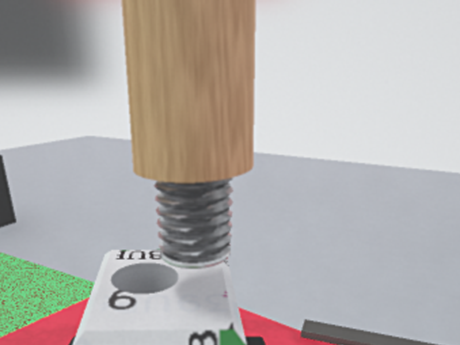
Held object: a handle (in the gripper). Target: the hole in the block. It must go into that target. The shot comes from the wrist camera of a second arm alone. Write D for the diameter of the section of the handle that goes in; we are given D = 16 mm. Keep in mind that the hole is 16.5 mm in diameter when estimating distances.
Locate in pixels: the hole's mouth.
(144, 277)
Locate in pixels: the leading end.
(195, 254)
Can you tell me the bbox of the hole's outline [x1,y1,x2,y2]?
[110, 262, 178, 294]
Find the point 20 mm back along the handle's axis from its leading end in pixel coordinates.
(192, 158)
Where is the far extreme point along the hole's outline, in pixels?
(146, 262)
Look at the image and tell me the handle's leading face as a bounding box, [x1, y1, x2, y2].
[162, 241, 228, 269]
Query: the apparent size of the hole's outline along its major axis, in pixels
68
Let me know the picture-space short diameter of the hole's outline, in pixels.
31
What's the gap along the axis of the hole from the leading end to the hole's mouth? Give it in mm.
8.8 mm
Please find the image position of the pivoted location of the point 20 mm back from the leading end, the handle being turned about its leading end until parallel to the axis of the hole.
(196, 158)
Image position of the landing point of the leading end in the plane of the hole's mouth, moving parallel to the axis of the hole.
(195, 289)
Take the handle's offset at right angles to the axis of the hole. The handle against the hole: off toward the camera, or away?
toward the camera
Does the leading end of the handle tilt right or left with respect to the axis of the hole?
Right
